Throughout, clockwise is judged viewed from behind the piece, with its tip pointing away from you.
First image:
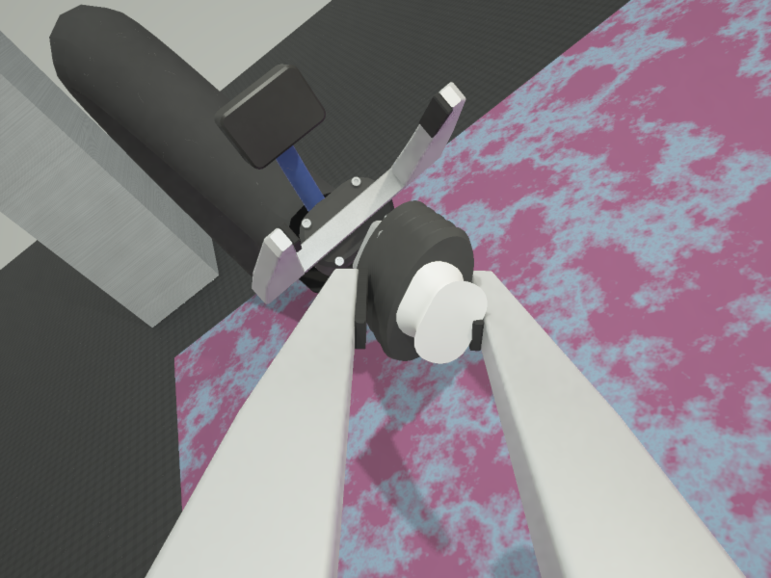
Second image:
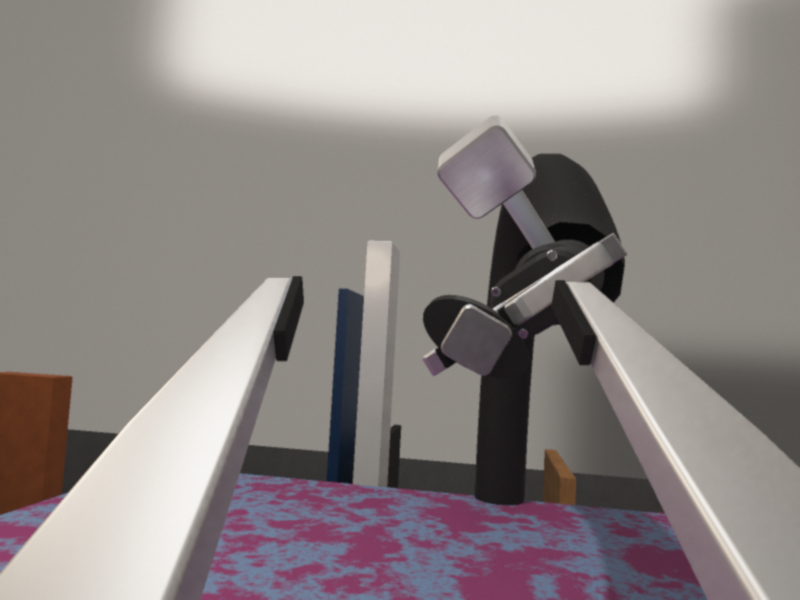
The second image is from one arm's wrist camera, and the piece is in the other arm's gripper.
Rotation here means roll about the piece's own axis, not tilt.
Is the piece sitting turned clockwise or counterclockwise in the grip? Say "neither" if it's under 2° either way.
Clockwise
